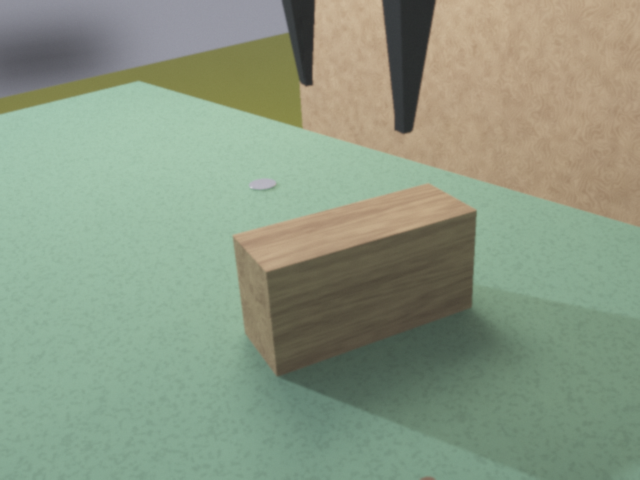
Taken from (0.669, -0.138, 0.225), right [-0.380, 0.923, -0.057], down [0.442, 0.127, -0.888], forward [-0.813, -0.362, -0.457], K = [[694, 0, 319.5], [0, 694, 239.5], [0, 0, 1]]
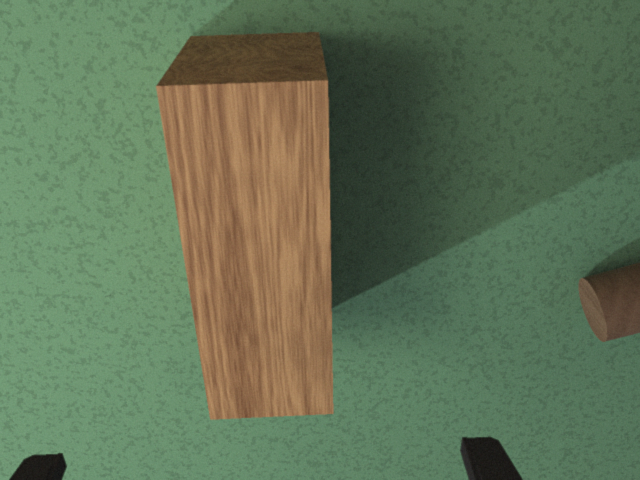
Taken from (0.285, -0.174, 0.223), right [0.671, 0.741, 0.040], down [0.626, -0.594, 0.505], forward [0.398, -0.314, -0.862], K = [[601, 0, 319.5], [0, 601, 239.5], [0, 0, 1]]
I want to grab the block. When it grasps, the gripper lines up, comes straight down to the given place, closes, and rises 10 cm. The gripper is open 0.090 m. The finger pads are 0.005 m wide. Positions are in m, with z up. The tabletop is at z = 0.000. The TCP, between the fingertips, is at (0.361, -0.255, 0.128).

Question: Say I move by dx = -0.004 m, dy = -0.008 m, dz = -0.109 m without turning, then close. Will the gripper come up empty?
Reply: No
